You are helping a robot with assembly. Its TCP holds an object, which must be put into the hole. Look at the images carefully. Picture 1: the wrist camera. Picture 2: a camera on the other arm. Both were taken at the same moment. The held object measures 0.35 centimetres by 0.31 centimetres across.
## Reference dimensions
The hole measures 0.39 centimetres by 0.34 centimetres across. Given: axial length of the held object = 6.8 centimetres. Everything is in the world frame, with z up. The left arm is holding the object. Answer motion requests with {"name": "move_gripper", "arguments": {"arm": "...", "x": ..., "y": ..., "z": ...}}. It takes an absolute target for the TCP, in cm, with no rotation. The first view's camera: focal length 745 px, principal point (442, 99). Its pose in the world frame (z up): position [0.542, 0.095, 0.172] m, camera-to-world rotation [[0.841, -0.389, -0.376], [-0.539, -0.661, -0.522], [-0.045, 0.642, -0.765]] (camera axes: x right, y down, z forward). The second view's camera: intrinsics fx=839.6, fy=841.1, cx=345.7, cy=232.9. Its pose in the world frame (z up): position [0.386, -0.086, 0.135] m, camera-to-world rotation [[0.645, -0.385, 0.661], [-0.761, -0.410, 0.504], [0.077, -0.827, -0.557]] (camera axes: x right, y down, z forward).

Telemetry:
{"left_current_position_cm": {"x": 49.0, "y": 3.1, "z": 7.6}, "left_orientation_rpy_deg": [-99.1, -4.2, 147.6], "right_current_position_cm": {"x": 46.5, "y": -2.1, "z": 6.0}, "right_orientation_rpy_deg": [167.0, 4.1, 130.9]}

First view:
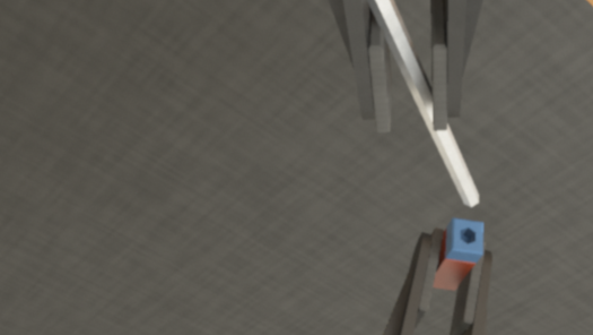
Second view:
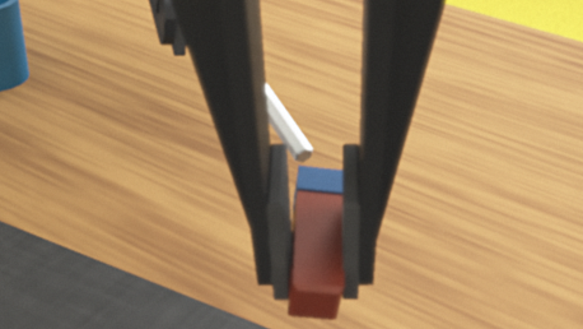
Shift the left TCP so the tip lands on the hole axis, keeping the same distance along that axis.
{"name": "move_gripper", "arguments": {"arm": "left", "x": 49.1, "y": 2.9, "z": 7.9}}
